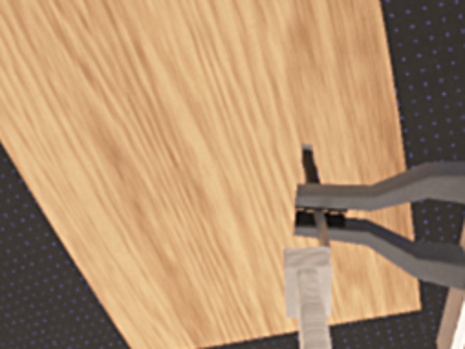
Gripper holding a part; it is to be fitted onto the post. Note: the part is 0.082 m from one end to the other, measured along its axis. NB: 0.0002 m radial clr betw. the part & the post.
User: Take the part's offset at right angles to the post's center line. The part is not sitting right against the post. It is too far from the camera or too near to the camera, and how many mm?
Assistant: Too near to the camera, by 12.5 mm.
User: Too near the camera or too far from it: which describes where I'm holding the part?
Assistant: Too near the camera.
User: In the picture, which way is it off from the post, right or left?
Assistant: left
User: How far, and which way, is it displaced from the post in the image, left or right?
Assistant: 7.1 mm left
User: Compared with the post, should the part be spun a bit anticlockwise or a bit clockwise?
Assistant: clockwise
